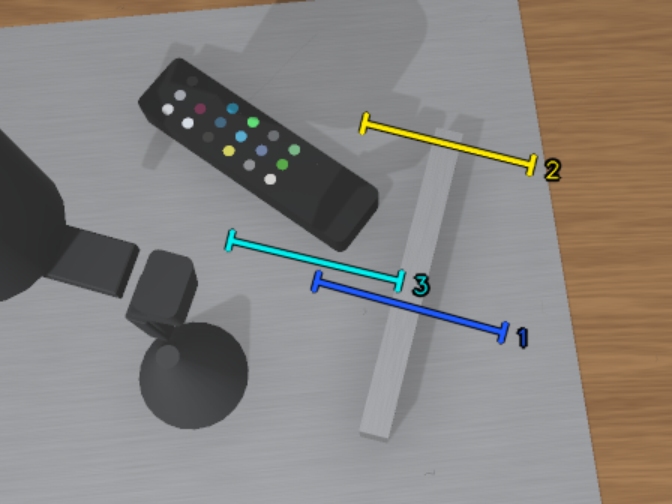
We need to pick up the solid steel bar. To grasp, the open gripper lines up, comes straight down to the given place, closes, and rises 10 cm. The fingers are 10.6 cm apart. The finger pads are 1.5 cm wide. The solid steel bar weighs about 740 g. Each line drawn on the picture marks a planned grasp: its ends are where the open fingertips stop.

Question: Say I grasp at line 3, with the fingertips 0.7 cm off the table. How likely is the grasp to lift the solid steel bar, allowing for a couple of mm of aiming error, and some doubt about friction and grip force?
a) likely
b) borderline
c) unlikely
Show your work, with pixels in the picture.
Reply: Open fingertips: (230, 240) and (399, 281)
Way in: a finger hits the solid steel bar at (406, 253).
Answer: c
